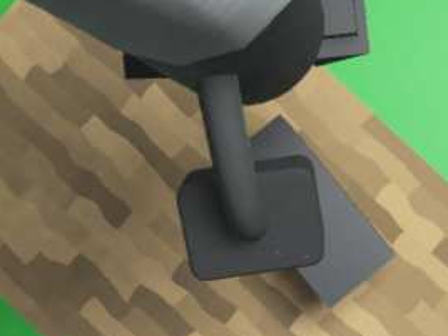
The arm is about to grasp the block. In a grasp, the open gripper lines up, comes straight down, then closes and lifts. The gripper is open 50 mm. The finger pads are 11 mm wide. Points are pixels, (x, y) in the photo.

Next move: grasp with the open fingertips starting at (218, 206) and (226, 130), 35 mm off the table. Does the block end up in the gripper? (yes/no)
no
